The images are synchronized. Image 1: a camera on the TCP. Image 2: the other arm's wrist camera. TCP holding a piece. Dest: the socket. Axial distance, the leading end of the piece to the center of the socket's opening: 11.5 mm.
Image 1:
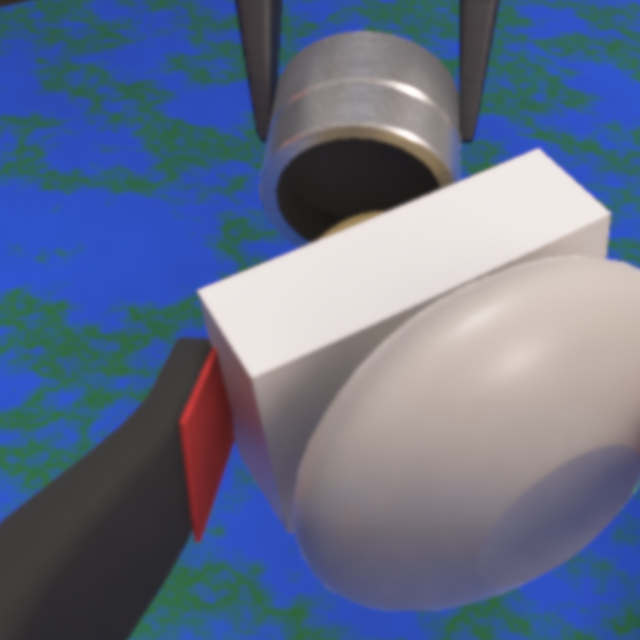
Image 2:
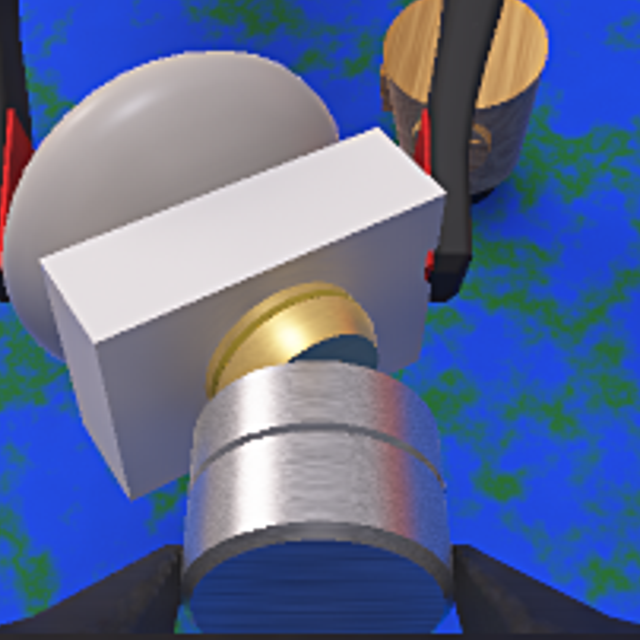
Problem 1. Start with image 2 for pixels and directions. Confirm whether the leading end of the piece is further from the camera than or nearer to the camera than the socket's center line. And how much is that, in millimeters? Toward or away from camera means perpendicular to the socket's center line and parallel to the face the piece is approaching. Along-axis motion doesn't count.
Further, 3.3 mm
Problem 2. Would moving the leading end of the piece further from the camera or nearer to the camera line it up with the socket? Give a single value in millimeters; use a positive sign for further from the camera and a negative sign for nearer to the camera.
-3.3
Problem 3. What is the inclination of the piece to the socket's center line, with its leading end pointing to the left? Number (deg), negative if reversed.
-32
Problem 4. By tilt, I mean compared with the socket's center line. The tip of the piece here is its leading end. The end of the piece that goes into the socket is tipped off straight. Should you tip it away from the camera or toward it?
toward
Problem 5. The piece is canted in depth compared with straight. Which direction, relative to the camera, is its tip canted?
Away from the camera
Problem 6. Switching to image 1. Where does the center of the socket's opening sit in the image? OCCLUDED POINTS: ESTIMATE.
(359, 200)
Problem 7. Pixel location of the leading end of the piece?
(356, 270)
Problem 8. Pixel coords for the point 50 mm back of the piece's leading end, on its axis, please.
(554, 510)
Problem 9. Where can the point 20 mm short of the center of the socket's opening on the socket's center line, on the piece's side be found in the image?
(351, 299)
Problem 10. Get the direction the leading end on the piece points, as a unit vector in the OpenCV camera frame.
[-0.53, -0.49, 0.69]
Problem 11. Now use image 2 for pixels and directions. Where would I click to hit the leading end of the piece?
(314, 393)
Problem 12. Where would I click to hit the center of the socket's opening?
(316, 443)
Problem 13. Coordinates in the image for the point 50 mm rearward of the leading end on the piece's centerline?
(150, 186)
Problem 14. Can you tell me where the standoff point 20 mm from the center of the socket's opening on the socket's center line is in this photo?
(315, 332)
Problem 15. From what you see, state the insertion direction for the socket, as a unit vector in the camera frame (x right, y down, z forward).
[0.00, 0.77, -0.64]
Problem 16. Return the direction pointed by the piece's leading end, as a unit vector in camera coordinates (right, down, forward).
[0.53, 0.68, -0.50]
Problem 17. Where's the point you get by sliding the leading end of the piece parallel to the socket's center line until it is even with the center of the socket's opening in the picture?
(315, 459)
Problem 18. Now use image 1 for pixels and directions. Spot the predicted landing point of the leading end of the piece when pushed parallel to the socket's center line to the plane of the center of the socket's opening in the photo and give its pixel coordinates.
(360, 215)
